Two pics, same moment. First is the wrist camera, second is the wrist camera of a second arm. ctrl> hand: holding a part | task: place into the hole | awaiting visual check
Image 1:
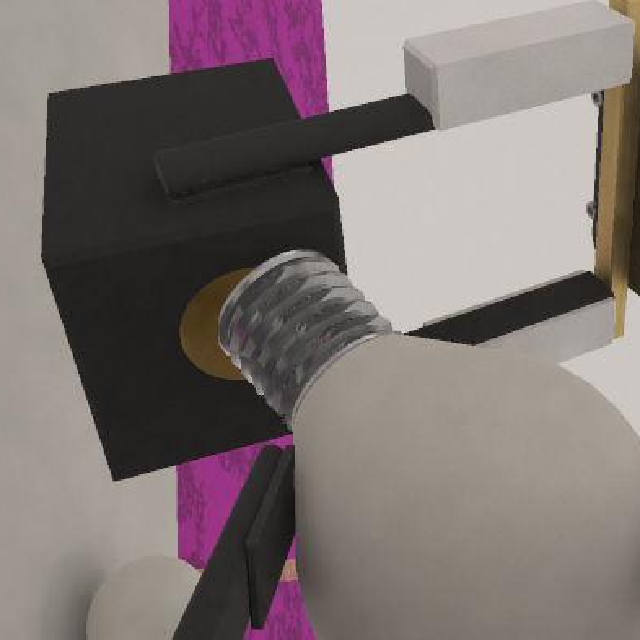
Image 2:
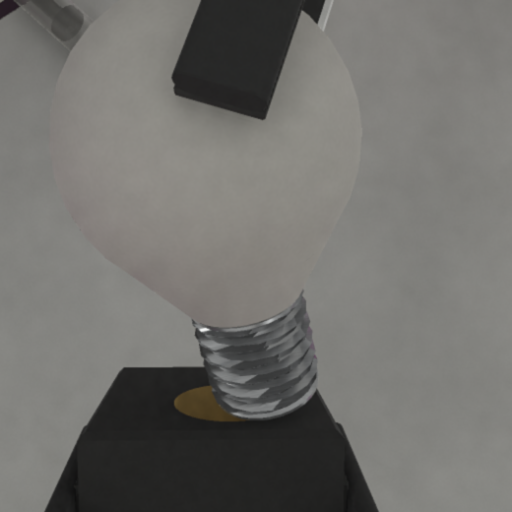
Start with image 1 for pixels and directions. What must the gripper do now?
Tilt the part's rear end 19.9° to the left and 15.6° toward the viewer, pivoting on its leading end. Move the part 5.2 mm to the left and 8.4 mm away from the viewer. Then slide it straight in.
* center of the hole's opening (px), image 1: (252, 325)
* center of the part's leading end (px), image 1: (274, 300)
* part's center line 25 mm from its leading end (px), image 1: (353, 388)
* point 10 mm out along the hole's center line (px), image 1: (260, 357)
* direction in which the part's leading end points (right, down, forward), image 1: [-0.65, -0.56, 0.51]
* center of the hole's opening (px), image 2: (229, 401)
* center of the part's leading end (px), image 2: (266, 384)
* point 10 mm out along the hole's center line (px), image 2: (229, 361)
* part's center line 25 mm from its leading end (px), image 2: (244, 296)
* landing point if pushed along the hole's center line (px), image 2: (266, 407)
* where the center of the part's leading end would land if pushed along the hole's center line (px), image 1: (269, 284)
